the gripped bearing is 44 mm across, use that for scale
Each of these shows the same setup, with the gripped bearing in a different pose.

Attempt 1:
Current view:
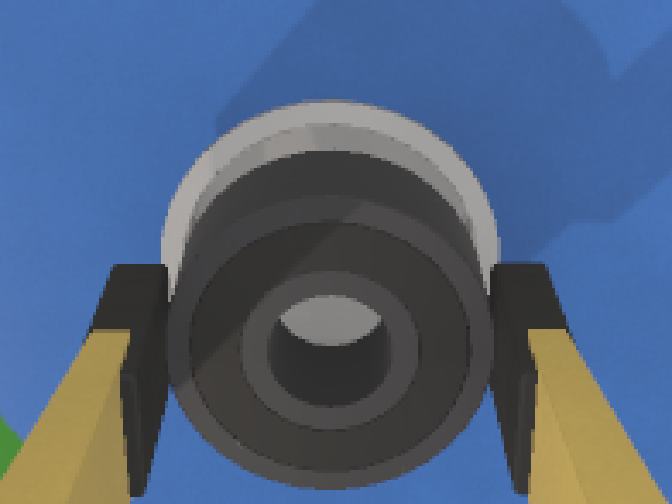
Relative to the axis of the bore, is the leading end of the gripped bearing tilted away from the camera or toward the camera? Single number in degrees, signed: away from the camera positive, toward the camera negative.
0

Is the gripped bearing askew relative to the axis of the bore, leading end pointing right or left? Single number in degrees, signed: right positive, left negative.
0

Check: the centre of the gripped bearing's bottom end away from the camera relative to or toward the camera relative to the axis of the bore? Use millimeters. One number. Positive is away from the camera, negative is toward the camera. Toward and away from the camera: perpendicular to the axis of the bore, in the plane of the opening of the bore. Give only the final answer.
0

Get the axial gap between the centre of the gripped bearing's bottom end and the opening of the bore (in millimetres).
10 mm

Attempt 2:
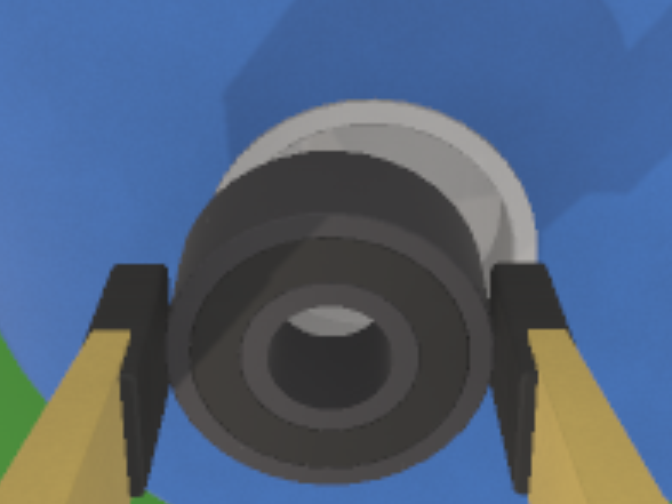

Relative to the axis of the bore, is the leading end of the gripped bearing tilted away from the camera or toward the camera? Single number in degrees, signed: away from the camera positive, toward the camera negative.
-2

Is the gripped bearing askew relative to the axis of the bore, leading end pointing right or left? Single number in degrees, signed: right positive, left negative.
0

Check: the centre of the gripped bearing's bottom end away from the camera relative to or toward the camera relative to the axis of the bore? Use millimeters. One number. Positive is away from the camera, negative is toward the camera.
-2

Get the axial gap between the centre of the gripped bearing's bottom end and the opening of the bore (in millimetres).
12 mm

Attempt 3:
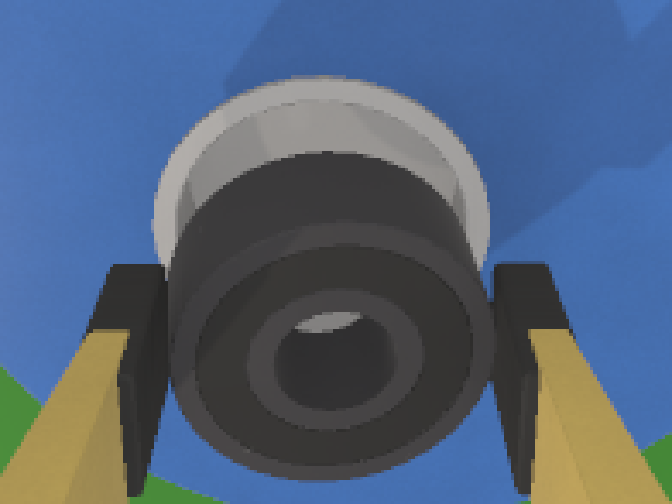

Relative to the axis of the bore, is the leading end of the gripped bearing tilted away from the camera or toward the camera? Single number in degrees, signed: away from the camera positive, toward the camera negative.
0

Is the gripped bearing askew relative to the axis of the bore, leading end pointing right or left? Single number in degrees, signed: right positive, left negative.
-6

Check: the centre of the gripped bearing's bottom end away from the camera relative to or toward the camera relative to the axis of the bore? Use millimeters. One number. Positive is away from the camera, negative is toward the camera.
0

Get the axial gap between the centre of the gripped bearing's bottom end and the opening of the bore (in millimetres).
14 mm

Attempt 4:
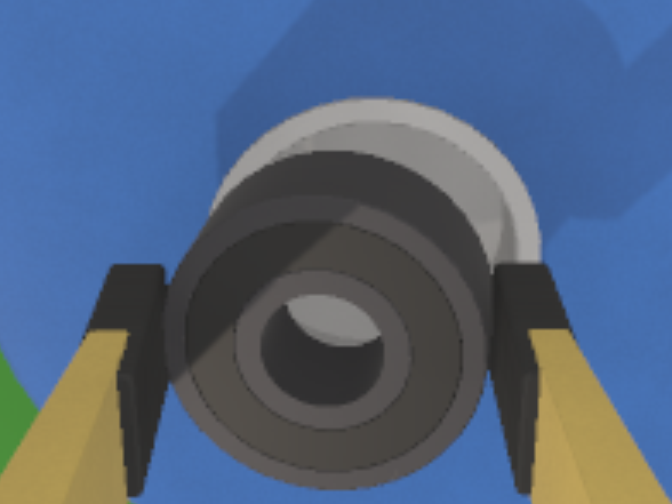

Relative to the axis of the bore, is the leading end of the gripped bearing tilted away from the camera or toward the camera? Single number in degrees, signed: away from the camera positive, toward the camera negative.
0

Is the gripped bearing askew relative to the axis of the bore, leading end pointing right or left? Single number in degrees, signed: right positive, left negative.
9

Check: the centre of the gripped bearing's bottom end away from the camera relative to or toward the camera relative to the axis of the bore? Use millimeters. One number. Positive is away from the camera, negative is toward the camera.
0

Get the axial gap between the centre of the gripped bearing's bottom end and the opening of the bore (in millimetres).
11 mm

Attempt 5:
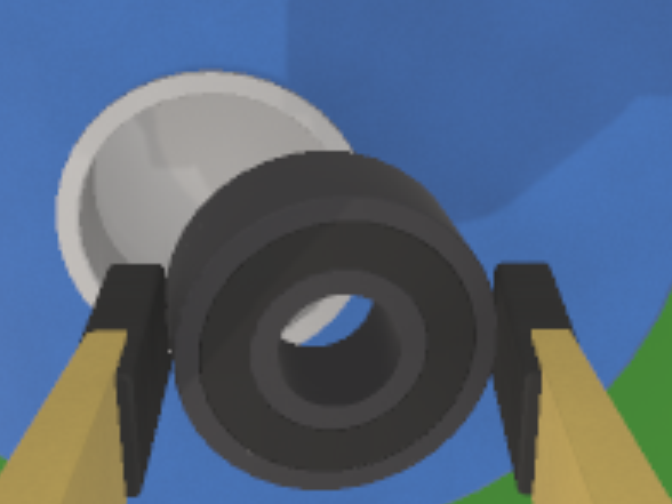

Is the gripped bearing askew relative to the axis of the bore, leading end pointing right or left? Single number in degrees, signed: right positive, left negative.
-8

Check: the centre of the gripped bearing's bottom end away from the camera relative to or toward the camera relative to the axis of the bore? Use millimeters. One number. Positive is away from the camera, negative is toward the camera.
-1

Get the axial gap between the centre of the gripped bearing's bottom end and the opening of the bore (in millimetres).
28 mm

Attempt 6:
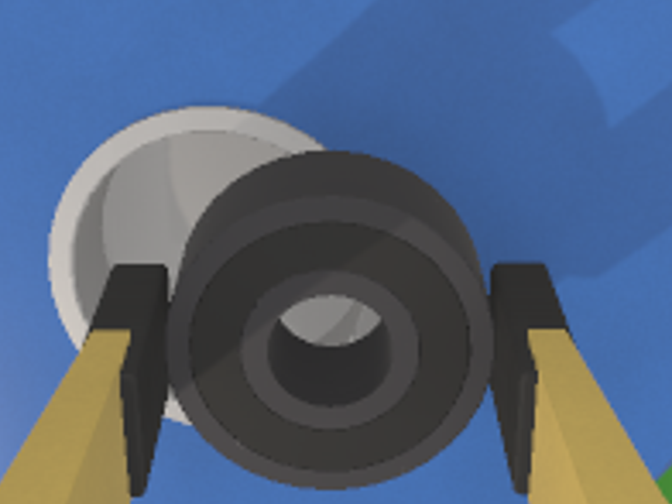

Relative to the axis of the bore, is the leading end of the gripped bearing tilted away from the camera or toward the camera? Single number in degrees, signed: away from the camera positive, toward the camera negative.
-2

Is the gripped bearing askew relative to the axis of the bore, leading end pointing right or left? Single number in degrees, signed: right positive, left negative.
-6

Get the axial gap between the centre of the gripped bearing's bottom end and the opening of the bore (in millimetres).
6 mm

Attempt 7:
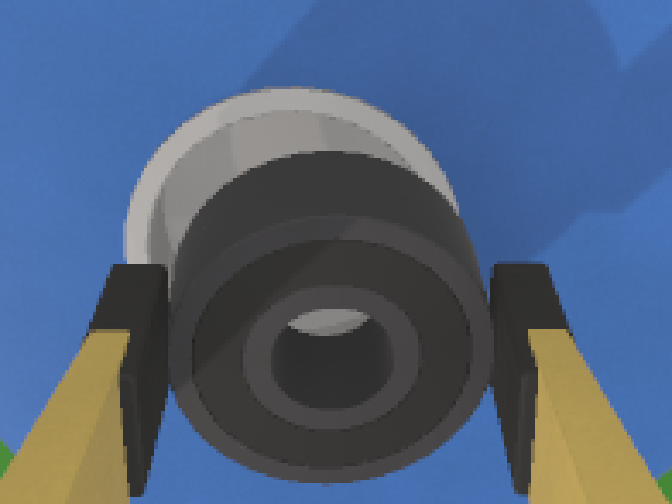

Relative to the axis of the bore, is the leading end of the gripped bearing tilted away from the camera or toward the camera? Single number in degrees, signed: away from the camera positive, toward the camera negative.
-7

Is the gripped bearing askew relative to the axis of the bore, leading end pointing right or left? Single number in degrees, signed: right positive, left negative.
-3

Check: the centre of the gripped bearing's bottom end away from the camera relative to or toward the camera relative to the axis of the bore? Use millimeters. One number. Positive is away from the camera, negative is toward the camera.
0

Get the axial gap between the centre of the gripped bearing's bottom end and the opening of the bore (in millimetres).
12 mm

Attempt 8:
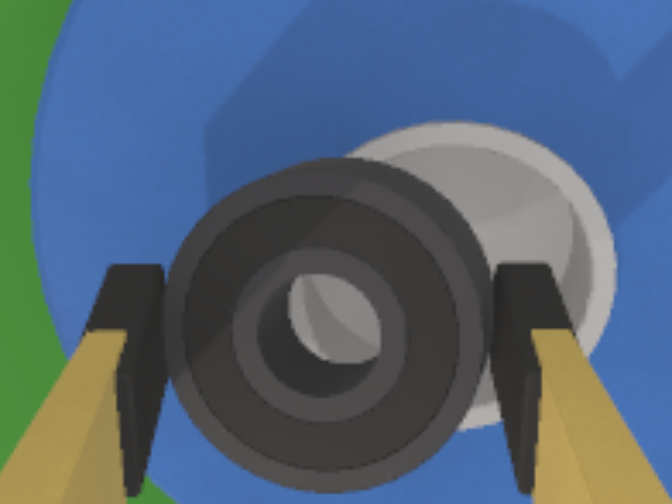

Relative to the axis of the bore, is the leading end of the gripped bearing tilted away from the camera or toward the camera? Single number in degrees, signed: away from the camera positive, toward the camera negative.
15

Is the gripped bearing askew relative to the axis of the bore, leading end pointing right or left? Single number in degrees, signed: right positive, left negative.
10

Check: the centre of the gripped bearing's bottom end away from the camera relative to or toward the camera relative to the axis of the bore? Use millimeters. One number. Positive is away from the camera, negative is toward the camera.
-3

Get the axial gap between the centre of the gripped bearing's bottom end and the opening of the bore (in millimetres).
9 mm
